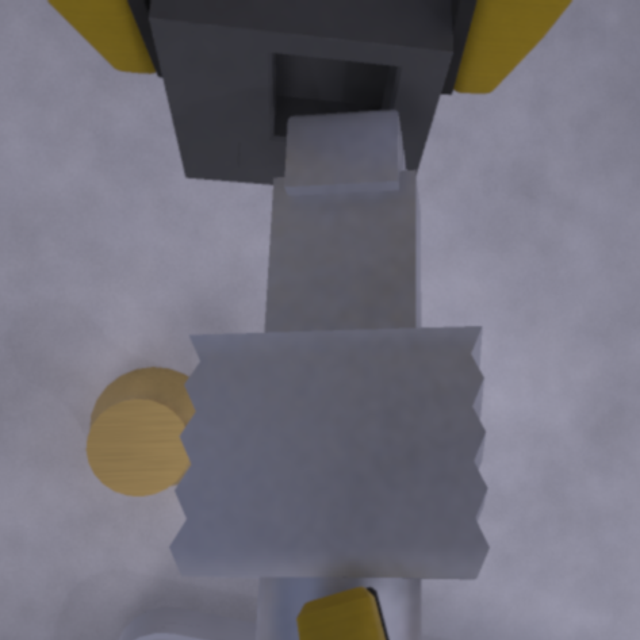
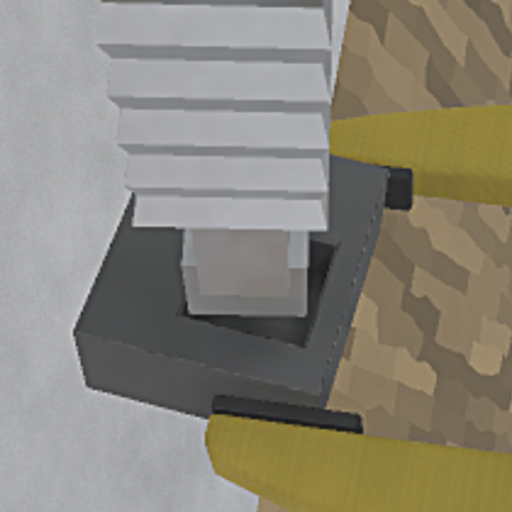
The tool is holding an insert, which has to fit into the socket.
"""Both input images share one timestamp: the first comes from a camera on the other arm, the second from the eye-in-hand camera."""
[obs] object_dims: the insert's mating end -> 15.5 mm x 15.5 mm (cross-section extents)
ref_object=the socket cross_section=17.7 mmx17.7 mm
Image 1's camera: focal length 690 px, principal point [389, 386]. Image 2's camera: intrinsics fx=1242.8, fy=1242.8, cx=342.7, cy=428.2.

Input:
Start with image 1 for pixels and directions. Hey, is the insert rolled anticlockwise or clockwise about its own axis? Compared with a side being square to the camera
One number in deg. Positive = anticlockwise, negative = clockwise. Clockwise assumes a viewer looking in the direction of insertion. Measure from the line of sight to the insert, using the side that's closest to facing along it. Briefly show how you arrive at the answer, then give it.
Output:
Across its tip, its midline runs from [303, 147] to [400, 142]
Square to the camera, that would run from [302, 142] to [400, 147]
So it's rolled about 10° anticlockwise
Answer: 10

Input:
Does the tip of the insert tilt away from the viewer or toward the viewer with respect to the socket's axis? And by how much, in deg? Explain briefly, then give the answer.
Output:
If it were straight, the insert would be seen about 52° from end-on
It's seen about 55° from end-on
Its rear end leans 55 - 52 = 3° away from the viewer, so its tip points toward the viewer
Answer: toward, 3°

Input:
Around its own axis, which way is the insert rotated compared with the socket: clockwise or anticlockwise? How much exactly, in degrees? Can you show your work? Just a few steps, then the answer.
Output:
Across its tip, its midline runs from [303, 147] to [400, 142]
Matched to the socket, that would run from [302, 140] to [400, 149]
So it's rolled about 14° anticlockwise
Answer: anticlockwise, 14°
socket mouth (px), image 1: [331, 106]
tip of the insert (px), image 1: [351, 145]
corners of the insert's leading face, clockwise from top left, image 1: [291, 116], [395, 109], [404, 170], [313, 175]
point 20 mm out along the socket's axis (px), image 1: [327, 221]
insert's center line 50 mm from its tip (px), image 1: [343, 476]
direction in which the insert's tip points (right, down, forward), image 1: [0.01, -0.96, 0.28]
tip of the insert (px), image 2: [250, 269]
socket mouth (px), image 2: [260, 277]
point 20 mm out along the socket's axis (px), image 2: [260, 189]
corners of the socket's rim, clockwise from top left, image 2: [218, 213], [336, 243], [303, 344], [180, 312]
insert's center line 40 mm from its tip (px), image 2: [235, 54]
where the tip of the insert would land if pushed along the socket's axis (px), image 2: [250, 295]
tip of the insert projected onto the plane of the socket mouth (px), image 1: [352, 110]
